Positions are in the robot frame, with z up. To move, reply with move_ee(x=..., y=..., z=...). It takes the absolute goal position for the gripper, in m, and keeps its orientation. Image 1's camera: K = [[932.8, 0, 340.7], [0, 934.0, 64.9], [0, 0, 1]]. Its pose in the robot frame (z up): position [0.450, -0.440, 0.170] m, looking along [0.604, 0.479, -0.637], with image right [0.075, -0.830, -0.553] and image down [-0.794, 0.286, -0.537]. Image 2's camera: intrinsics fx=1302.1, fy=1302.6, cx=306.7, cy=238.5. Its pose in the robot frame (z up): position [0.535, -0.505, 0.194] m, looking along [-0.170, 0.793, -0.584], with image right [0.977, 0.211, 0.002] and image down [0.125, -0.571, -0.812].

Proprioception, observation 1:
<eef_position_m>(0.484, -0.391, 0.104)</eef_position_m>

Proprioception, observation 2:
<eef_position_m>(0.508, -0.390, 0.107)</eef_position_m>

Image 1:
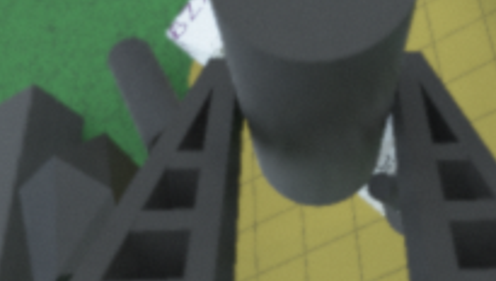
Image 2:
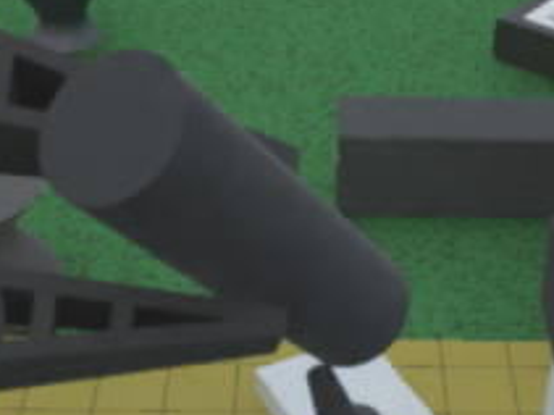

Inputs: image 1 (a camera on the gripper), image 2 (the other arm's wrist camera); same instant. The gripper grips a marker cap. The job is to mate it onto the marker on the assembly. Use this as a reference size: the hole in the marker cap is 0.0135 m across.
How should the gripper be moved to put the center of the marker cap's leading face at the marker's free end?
move_ee(x=0.505, y=-0.395, z=0.100)
